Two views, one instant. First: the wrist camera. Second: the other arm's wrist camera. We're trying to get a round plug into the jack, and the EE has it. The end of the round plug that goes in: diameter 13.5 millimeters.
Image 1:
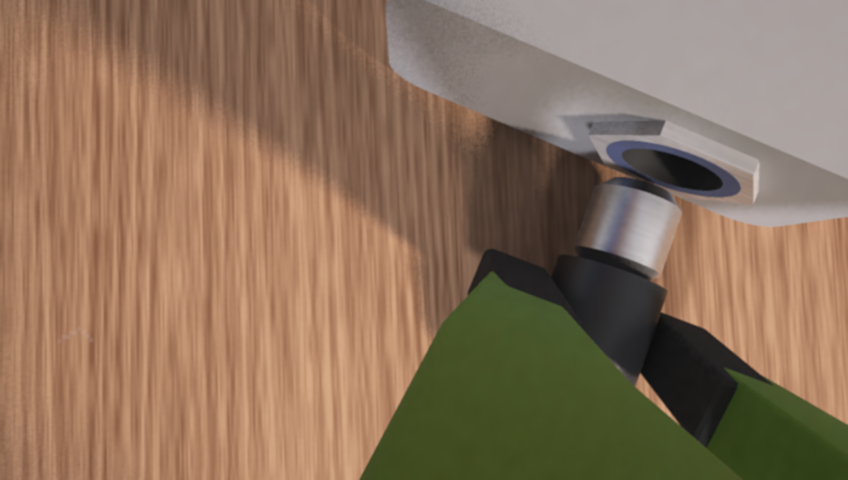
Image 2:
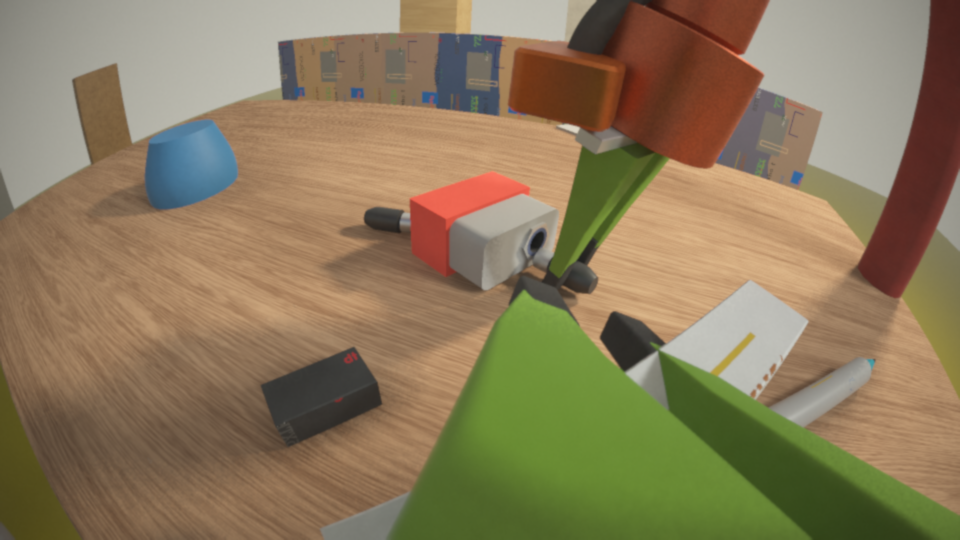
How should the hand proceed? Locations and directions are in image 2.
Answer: Move the round plug 8 mm up in the image and 6 mm towards the camera. Then push it straight in.
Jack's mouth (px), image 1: [670, 169]
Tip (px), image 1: [641, 188]
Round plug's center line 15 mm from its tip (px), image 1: [609, 280]
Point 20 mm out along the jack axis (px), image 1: [618, 302]
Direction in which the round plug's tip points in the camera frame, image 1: [0.35, -0.93, 0.07]
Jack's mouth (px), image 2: [537, 241]
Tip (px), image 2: [536, 256]
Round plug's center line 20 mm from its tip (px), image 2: [563, 270]
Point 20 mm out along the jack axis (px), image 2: [563, 256]
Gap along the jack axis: 1 mm
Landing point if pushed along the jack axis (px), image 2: [535, 255]
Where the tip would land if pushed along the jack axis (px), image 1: [644, 180]
